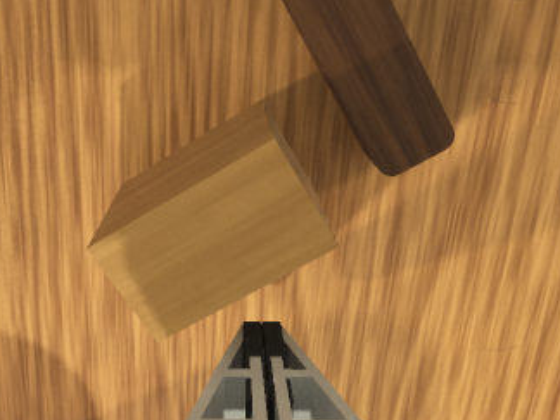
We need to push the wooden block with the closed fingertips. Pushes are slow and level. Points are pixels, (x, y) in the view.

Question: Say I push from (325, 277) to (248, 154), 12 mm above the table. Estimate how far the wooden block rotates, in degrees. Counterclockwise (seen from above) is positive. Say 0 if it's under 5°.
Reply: 54

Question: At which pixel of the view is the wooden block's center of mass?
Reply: (214, 210)
